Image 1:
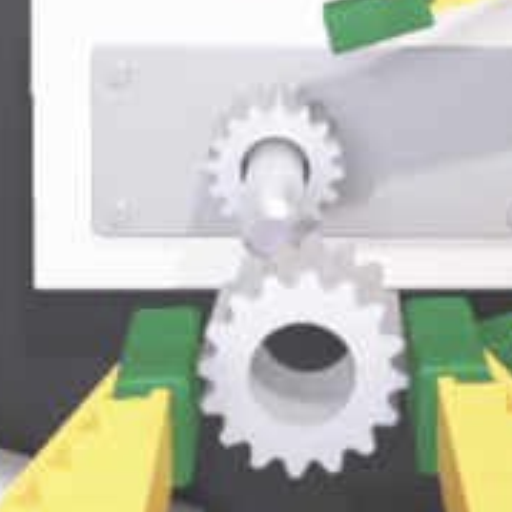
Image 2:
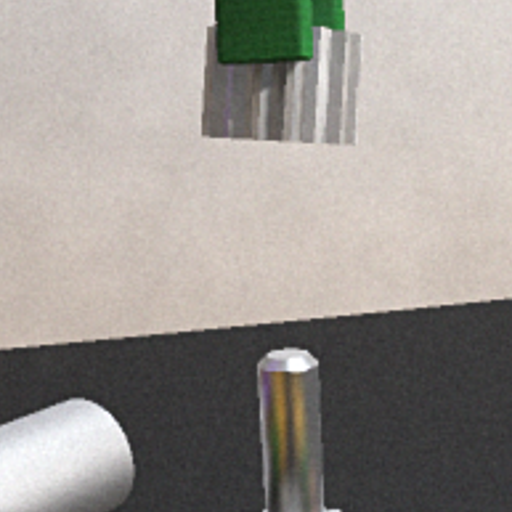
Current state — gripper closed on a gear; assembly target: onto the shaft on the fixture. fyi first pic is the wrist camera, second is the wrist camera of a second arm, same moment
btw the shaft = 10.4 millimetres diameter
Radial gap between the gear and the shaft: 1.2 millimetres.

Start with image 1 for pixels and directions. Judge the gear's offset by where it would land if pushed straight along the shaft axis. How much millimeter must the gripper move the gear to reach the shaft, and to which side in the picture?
5.1 mm to the left

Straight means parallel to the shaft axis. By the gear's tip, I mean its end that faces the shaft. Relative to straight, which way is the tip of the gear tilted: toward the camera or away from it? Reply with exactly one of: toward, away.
away

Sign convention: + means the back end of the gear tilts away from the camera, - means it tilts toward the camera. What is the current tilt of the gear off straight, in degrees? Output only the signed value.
-5

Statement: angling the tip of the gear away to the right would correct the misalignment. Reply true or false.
false

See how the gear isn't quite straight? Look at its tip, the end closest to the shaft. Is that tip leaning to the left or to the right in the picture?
Right

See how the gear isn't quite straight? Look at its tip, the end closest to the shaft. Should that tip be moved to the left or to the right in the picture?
Left

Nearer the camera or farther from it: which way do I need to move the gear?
Farther from it.

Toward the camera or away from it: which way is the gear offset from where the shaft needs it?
Toward

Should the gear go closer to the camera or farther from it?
Farther
